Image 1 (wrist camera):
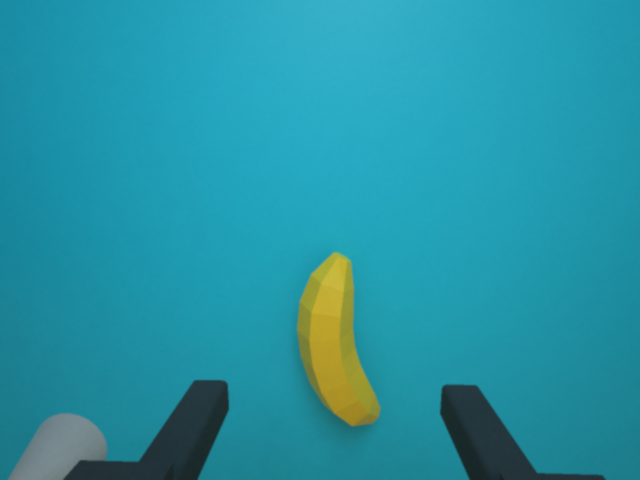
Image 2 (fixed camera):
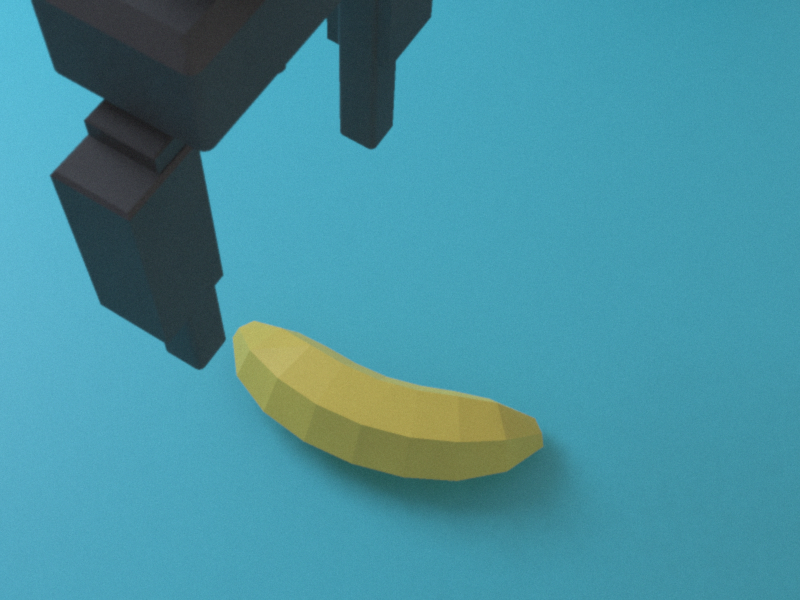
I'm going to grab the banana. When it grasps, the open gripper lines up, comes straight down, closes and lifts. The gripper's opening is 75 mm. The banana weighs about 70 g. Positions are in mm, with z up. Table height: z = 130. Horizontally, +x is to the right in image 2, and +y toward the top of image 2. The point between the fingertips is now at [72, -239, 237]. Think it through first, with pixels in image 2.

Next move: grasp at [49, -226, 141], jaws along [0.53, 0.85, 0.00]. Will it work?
Open fingertips: [177, 418] and [295, 265]
Their height above the table: 11 mm
Way in: clear.
The fingers overlap it by 9 mm from their tips.
They meet a corner or a slope.
That's too steep for friction to hold.
Answer: No.
